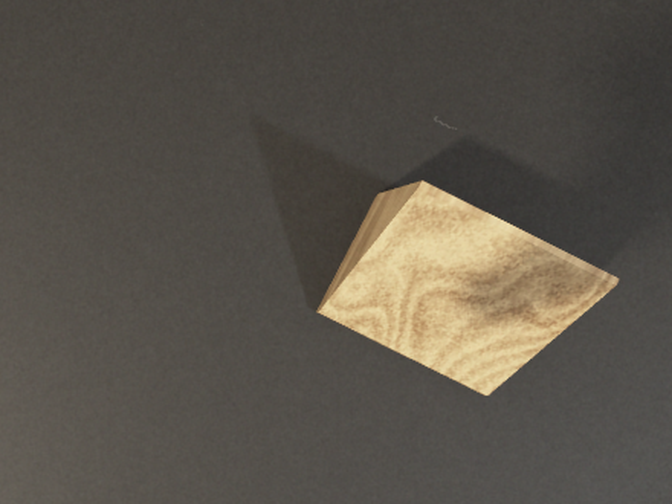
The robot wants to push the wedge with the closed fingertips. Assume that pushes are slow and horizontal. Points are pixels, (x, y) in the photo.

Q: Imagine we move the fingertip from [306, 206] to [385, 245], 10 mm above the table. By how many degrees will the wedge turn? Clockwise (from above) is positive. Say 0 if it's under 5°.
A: 0
